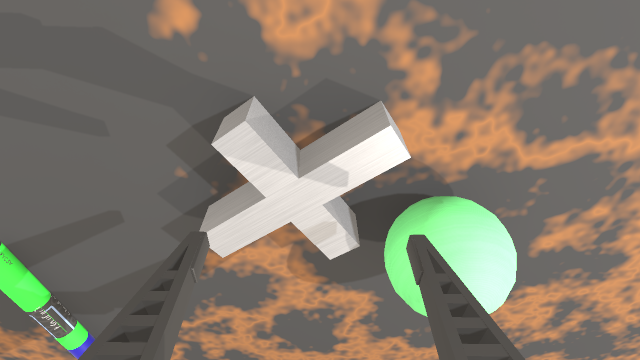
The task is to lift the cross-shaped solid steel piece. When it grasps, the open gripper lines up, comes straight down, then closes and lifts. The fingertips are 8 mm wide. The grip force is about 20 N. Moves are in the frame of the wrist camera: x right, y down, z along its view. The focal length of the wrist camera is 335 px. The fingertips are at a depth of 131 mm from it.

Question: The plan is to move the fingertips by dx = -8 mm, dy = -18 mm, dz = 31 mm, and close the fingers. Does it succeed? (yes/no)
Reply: yes

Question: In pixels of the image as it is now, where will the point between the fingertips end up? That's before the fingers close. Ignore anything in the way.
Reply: (294, 191)

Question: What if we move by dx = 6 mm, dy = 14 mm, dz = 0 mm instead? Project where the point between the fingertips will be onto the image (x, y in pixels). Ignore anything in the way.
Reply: (323, 275)

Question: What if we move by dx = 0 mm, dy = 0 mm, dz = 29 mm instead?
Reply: (310, 229)

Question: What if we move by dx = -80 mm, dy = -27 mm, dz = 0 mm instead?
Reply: (104, 171)

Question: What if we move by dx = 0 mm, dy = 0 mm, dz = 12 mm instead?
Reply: (309, 235)

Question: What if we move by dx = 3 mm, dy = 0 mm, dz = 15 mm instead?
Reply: (316, 234)

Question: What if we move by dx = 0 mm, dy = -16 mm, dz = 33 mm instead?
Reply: (311, 195)

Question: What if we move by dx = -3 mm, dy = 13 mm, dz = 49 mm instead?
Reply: (305, 248)
